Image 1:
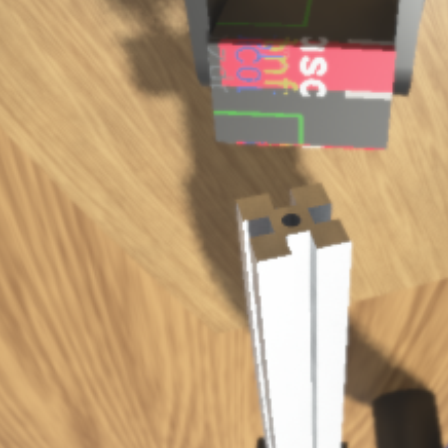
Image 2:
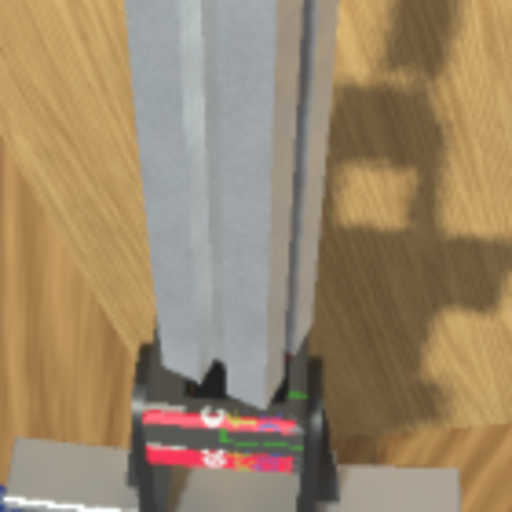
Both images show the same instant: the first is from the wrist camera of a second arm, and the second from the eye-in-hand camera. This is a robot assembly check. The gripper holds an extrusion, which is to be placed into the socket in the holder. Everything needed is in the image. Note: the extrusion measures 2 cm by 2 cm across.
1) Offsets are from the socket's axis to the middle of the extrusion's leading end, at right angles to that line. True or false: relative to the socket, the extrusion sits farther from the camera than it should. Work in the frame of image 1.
False
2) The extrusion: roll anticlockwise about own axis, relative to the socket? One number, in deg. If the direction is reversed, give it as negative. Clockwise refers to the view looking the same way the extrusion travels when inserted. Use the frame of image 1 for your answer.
-22
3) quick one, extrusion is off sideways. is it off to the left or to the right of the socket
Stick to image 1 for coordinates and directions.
to the left
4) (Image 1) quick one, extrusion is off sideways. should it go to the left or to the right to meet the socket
to the right
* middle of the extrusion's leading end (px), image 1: x=291, y=220
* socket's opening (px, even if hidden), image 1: x=298, y=103
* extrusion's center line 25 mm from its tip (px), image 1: x=293, y=295
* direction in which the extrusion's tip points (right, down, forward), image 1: [0.05, -0.79, -0.61]
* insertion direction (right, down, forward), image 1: [0.05, -0.79, -0.61]
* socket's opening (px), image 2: x=239, y=356
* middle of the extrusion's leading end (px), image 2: x=238, y=345
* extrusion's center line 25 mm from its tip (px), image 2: x=237, y=271
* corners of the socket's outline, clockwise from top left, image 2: x=193, y=309, x=292, y=316, x=287, y=404, x=183, y=397
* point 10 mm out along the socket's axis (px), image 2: x=238, y=332
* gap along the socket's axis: 23.1 mm
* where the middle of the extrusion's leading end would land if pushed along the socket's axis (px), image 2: x=239, y=400
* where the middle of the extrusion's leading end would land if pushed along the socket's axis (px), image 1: x=289, y=132
